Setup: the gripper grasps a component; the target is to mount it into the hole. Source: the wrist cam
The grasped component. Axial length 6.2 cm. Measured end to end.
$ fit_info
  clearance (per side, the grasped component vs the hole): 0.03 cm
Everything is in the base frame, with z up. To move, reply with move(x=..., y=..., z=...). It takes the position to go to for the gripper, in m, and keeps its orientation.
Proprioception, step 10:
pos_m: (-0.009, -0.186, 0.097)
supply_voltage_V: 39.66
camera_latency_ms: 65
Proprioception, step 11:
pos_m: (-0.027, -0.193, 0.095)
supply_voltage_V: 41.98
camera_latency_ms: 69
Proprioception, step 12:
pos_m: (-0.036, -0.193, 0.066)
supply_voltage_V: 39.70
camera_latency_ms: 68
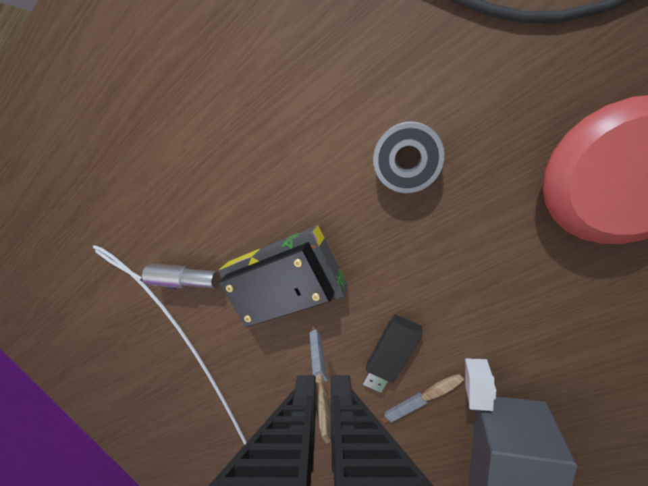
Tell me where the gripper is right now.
(-0.036, -0.193, 0.066)

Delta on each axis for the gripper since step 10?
(-0.027, -0.007, -0.031)
